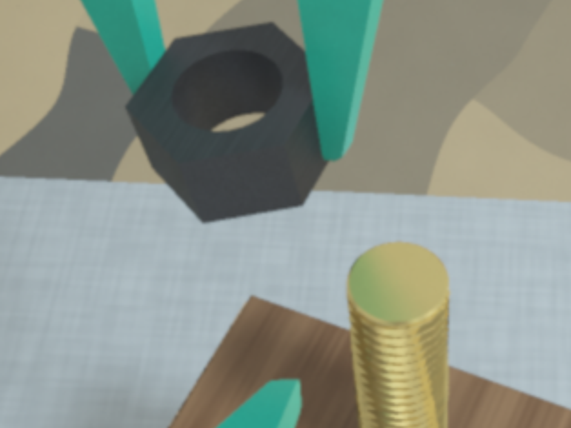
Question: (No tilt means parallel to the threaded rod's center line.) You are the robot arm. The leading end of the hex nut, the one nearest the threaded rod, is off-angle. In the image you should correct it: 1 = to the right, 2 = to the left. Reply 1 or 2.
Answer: 2
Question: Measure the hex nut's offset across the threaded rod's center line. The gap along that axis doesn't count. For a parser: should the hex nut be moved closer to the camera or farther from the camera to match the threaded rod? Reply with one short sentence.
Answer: It should be moved closer to the camera.
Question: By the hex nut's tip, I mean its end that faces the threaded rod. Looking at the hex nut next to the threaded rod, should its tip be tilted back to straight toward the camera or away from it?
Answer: Its tip should be tilted back away from the camera.
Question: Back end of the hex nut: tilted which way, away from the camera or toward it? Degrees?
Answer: Away from the camera, 2°
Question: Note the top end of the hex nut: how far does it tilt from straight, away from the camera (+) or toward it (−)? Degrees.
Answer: 2°
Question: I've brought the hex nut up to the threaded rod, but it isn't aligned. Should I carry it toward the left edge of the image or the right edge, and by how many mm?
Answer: The right edge, 25.1 mm
